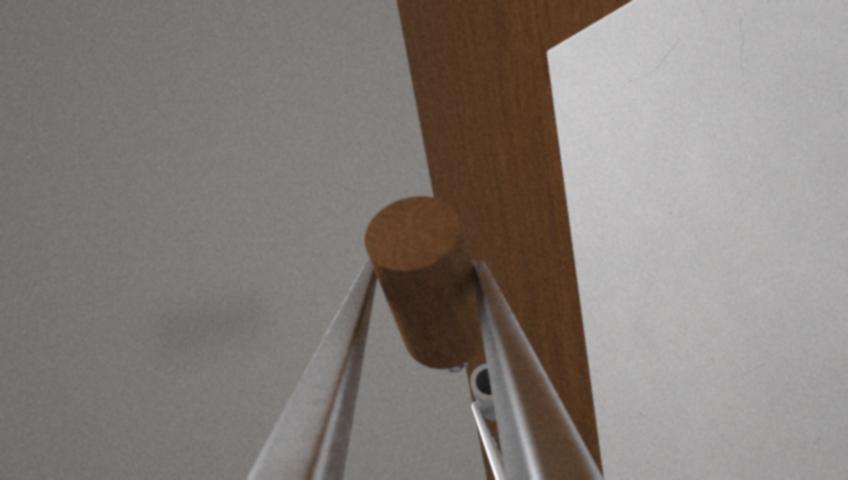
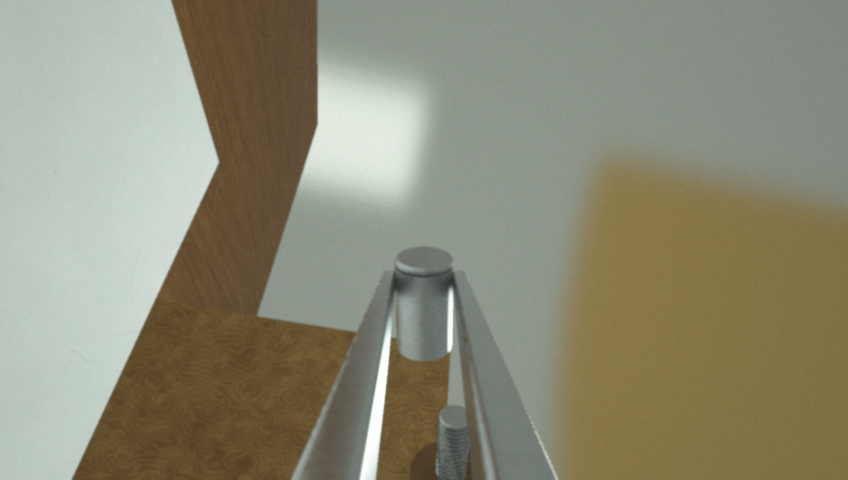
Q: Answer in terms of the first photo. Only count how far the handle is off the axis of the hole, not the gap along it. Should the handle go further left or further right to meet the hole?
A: right
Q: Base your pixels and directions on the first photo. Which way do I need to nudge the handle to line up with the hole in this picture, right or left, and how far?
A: Right, 10 mm
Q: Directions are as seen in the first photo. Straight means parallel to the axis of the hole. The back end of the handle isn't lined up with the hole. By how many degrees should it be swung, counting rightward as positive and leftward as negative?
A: -2.0°
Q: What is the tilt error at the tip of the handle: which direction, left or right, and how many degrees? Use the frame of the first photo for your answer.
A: Left, 2.0°
